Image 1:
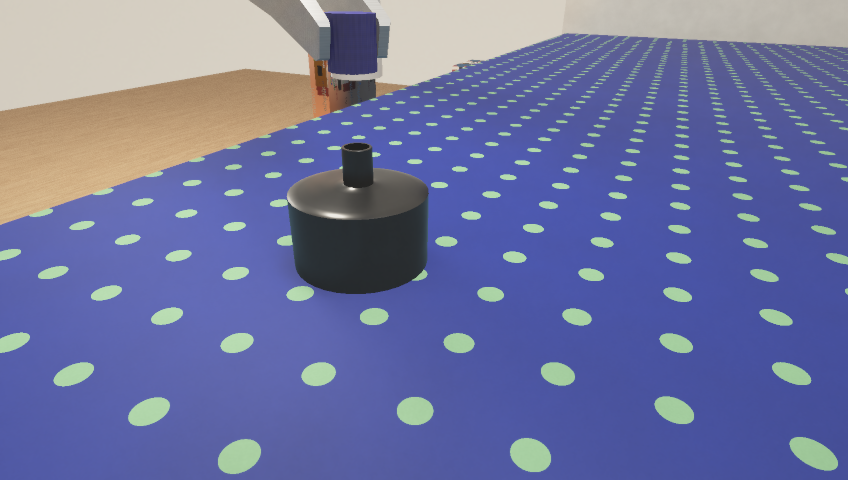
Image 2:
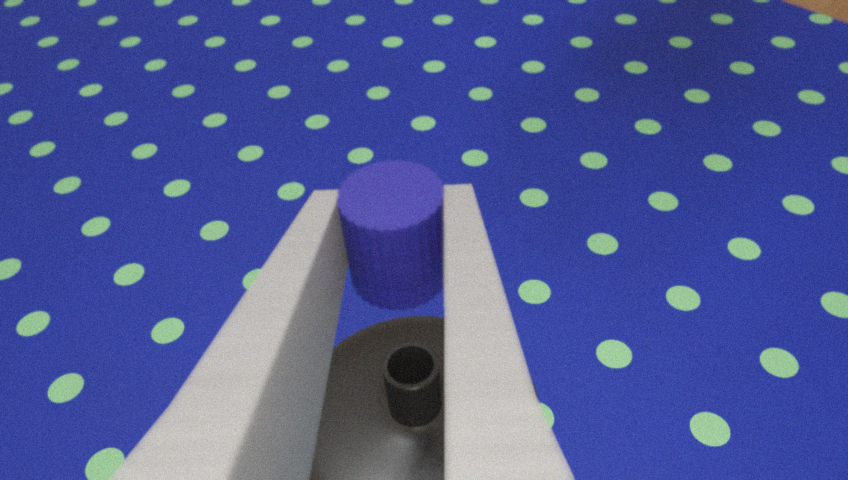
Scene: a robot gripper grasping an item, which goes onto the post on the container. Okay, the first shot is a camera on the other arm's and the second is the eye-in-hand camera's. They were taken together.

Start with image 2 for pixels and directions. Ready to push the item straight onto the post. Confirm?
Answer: Yes. It's lined up and straight, so guide it straight on.
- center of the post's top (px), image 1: [356, 146]
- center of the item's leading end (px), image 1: [352, 71]
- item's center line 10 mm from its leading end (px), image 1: [351, 42]
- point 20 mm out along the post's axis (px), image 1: [354, 95]
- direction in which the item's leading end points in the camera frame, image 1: [-0.02, 0.89, 0.46]
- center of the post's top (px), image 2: [410, 364]
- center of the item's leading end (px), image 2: [400, 273]
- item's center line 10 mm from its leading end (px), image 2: [395, 235]
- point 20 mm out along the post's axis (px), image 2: [403, 305]
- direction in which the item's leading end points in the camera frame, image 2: [0.06, 0.71, 0.70]
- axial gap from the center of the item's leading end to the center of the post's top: 29.1 mm
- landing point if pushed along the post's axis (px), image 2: [410, 364]
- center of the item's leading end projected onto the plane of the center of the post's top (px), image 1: [356, 146]

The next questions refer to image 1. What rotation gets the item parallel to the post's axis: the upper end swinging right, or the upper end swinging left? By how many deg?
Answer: 0°

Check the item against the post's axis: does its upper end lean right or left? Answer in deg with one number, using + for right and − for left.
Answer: 0
